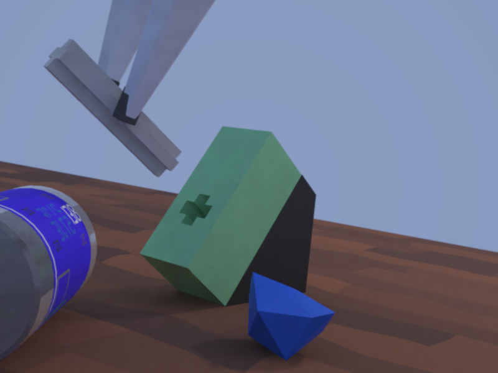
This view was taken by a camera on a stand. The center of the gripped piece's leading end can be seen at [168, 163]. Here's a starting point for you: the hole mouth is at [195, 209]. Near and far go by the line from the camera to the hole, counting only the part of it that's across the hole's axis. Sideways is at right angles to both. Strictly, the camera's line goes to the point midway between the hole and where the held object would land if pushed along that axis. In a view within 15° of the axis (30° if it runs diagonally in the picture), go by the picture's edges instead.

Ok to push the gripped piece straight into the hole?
Not yet. Swing the gripped piece's tail end 3° right and 10° towards the camera, pivoting on its tip. Roll it 15° counterclockwise, as seen from its tail end. Move the gripped piece 5.5 mm left. Then guide it straight in.

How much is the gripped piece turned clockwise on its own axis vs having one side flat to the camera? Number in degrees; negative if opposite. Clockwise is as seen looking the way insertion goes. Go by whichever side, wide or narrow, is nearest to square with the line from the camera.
-9
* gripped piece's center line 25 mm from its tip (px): [138, 133]
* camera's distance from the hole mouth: 44.8 cm
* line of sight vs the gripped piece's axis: 65°
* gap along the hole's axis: 38.0 mm
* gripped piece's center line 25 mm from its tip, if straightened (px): [142, 134]
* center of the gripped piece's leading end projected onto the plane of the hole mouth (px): [202, 203]
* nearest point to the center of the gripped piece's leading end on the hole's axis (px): [160, 170]
